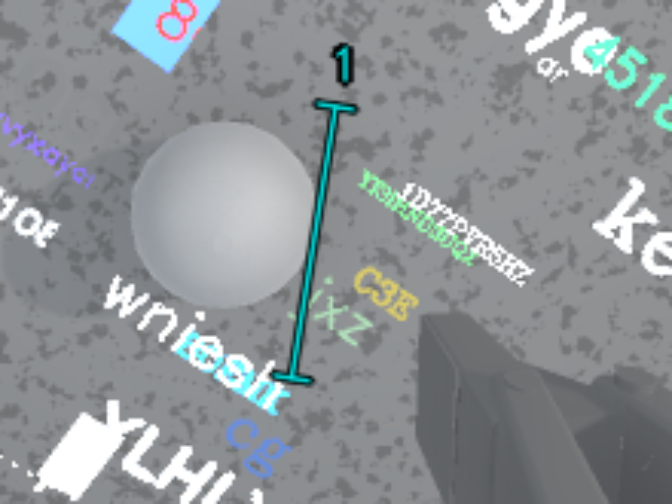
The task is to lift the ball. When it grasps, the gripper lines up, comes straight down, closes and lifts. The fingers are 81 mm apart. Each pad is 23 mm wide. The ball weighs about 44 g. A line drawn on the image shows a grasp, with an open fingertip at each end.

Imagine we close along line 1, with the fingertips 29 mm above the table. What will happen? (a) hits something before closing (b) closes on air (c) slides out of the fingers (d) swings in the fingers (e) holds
c
